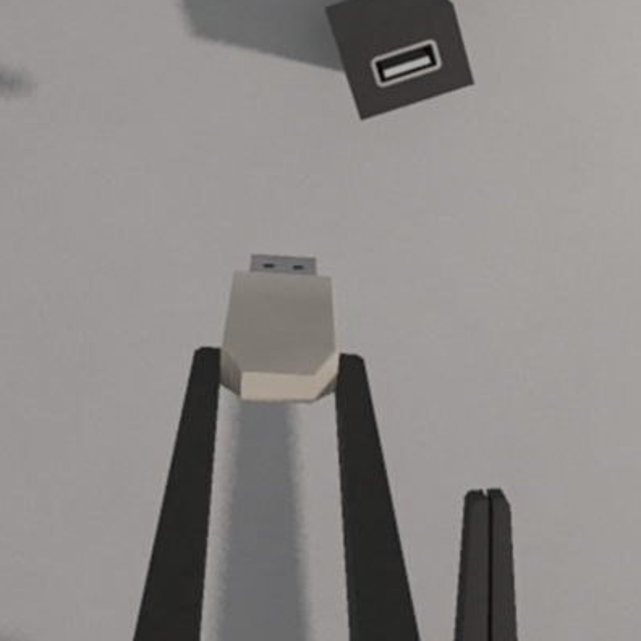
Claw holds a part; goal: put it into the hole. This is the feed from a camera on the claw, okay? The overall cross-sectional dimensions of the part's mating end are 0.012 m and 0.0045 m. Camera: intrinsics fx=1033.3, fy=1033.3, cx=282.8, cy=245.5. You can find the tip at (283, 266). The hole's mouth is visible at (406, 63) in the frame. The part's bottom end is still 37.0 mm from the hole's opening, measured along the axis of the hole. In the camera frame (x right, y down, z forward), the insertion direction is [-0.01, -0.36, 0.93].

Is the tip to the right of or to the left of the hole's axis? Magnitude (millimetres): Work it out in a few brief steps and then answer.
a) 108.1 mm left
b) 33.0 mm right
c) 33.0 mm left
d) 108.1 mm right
Tip at (283, 266), hole at (406, 63)
Gap along the axis ≈ 37.0 mm
Pushed straight in, it lands at (281, 202)
Its miss has a component of 155.0 px left
Scale that way ≈ 4.7 px/mm
Offset = 155.0 / 4.7 = 33.0 mm
So: c
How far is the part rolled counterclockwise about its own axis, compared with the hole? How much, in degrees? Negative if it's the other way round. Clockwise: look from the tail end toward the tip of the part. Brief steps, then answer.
Across its tip, its midline runs from (250, 264) to (315, 268)
Matched to the hole, that would run from (252, 275) to (314, 257)
So it's rolled about 22° clockwise
So: -22
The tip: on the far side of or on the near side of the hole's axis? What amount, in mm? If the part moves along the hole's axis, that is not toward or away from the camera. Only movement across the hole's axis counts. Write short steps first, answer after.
Tip at (283, 266), hole at (406, 63)
Gap along the axis ≈ 37.0 mm
Pushed straight in, it lands at (281, 202)
Its miss has a component of 103.5 px to the far side
Scale that way ≈ 4.54 px/mm
Offset = 103.5 / 4.54 = 22.8 mm
So: Far side, 22.8 mm
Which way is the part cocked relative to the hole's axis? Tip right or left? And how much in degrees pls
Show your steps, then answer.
Tip at (283, 266)
30 mm back along its center line: (280, 337)
If it were straight, that would be at (285, 337)
The difference has a component of 4.8 px left
At about 6.29 px/mm, that's 4.8 / 6.29 = 0.8 mm
Its tail end leans asin(0.8 / 30) = 2° that way, so its tip points right
So: Right, 2°
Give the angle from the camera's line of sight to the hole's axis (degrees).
13°
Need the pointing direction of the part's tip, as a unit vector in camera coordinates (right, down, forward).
[0.02, -0.36, 0.93]
